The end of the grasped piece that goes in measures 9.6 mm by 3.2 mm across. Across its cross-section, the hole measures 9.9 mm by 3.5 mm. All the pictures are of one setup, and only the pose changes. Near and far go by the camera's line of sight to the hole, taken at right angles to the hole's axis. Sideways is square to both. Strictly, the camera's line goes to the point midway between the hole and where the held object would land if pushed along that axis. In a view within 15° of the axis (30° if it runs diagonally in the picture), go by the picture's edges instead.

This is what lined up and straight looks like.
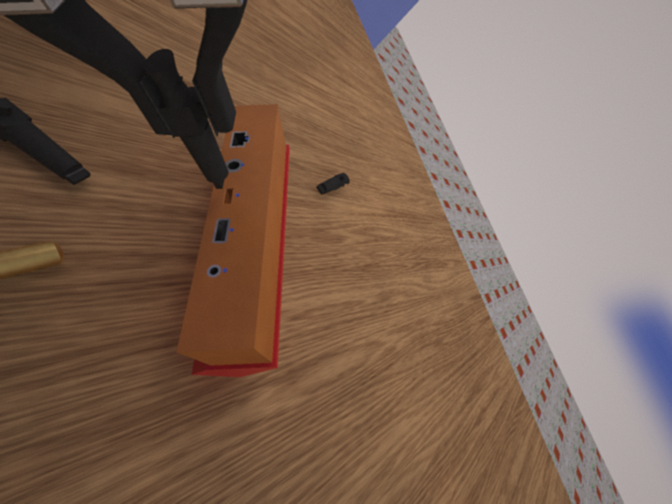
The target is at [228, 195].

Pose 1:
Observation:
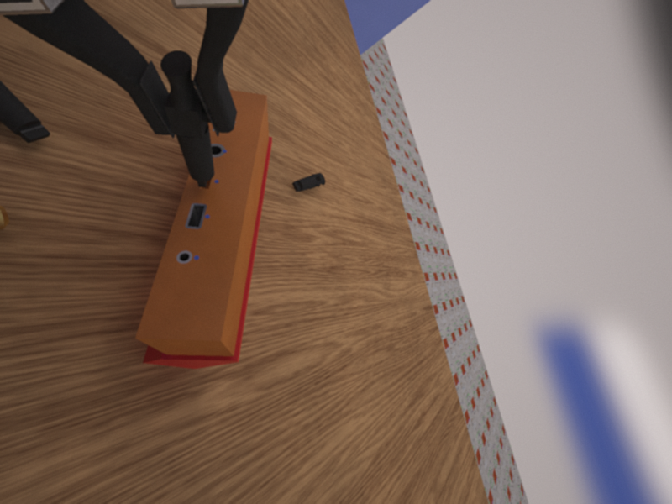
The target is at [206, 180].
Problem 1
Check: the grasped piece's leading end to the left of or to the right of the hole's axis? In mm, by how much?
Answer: Left, 1 mm
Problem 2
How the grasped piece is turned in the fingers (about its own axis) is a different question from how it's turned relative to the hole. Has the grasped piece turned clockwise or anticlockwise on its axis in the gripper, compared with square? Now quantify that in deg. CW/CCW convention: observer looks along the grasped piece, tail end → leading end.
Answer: 0°
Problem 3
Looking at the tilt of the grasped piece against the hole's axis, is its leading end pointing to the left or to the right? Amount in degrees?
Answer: Left, 4°
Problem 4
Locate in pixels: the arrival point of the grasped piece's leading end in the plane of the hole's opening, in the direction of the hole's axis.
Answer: [205, 184]
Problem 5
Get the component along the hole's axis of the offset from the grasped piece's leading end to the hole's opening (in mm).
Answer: 3 mm

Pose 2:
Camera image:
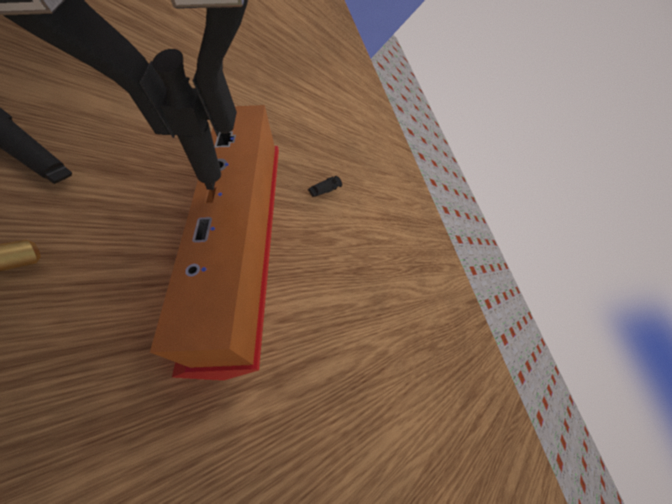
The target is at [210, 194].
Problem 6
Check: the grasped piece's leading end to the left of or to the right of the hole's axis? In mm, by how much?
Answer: Right, 3 mm
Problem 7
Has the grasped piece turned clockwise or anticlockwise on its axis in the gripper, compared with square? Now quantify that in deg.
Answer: 0°
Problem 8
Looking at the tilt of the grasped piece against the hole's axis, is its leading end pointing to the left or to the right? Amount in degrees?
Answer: Left, 6°
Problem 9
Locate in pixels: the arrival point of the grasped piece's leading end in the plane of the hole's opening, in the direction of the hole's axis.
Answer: [218, 195]
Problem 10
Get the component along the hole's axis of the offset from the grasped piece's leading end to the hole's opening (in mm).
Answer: 9 mm

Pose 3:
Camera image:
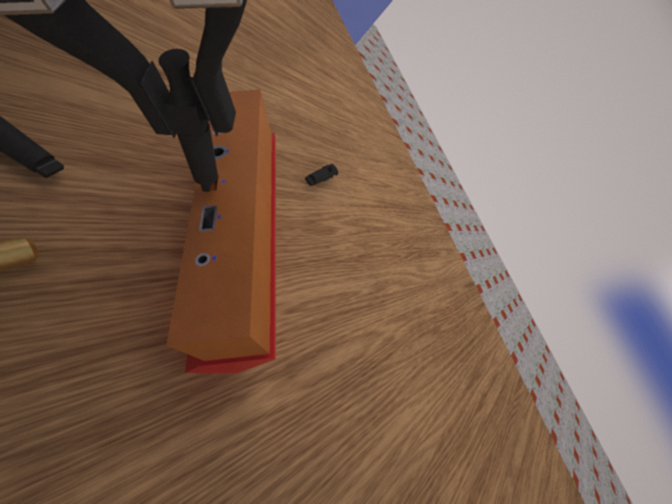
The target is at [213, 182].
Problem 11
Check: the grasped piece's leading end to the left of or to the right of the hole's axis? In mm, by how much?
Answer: Left, 3 mm
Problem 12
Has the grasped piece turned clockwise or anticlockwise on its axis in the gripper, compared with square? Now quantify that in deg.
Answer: 0°
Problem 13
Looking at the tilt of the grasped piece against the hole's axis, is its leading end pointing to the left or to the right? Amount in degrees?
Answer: Left, 11°
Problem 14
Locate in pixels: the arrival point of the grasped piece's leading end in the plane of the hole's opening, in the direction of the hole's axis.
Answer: [209, 188]
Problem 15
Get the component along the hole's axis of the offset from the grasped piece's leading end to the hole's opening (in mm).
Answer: 2 mm

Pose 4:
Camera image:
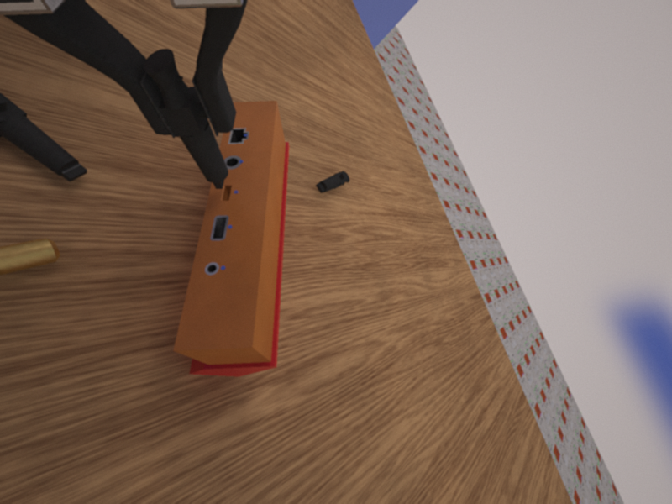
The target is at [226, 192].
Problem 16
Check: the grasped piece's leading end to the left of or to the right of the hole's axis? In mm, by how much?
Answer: 0 mm
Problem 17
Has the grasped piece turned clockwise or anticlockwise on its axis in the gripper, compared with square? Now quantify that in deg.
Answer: 0°
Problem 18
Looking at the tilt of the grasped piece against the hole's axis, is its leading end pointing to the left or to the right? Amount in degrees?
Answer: 0°
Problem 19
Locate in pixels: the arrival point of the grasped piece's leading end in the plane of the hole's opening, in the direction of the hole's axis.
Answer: [226, 192]
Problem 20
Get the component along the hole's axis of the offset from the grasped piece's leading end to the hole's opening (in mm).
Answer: 8 mm

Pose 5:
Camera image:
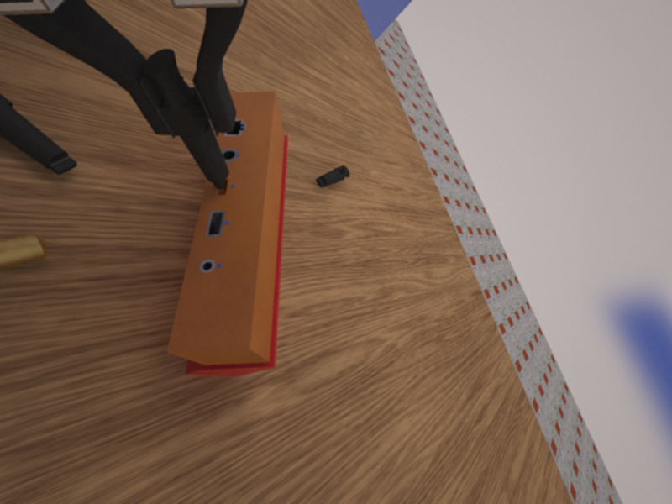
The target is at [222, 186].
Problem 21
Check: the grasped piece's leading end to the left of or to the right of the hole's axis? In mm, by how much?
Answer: Right, 1 mm
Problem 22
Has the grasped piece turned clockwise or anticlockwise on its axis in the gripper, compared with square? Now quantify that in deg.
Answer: Clockwise, 4°
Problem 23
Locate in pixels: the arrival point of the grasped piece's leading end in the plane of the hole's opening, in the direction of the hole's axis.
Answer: [223, 184]
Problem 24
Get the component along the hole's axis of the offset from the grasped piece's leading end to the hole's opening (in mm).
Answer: 2 mm

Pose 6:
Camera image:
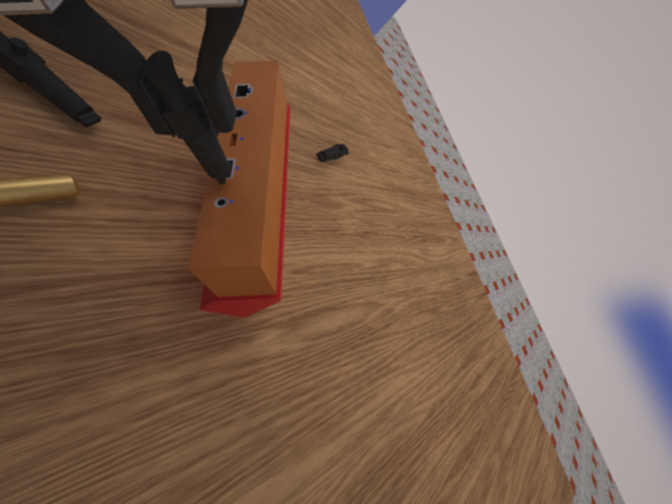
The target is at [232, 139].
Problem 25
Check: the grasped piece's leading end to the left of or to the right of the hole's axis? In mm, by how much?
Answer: Left, 13 mm
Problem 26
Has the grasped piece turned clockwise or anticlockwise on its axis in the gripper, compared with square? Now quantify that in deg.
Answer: Anticlockwise, 7°
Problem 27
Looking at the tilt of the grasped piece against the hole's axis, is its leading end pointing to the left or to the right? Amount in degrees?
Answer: Right, 2°
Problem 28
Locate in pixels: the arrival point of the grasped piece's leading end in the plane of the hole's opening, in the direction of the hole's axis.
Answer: [223, 178]
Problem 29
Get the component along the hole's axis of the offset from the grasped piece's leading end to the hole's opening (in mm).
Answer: 1 mm

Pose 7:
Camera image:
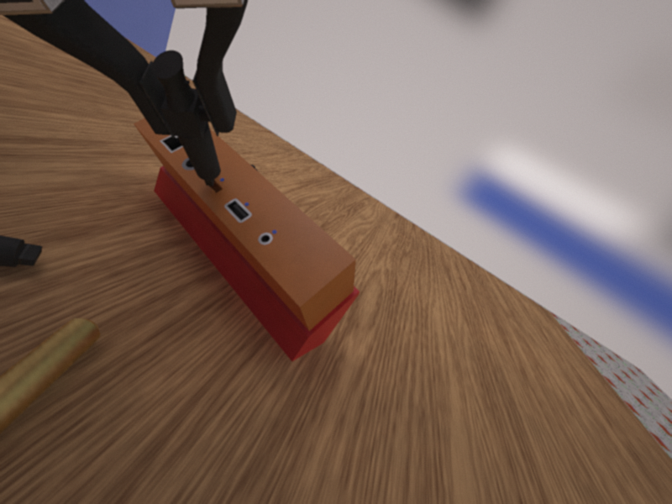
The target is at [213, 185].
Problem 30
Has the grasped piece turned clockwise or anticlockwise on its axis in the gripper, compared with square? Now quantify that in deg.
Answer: Clockwise, 2°
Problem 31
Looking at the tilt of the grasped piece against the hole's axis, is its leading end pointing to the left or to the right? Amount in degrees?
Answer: Left, 5°
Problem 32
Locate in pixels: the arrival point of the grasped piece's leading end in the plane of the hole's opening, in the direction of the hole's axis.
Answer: [213, 181]
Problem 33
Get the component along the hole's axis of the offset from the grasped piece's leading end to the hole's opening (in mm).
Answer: 2 mm
